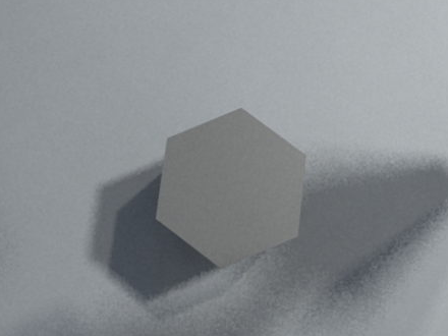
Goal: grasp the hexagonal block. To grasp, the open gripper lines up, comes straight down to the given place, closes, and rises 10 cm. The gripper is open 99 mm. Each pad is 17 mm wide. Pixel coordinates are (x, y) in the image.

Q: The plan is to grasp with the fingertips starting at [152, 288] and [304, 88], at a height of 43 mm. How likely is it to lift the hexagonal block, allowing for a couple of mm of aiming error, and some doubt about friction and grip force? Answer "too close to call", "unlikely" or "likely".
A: too close to call
